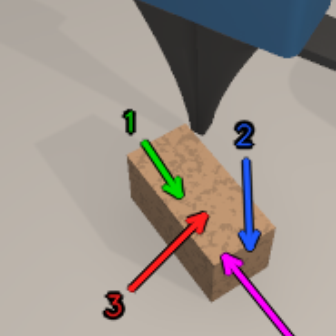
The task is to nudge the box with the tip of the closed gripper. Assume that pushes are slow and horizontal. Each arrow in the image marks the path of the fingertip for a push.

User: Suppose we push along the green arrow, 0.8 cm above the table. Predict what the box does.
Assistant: It slides along with almost no turn.
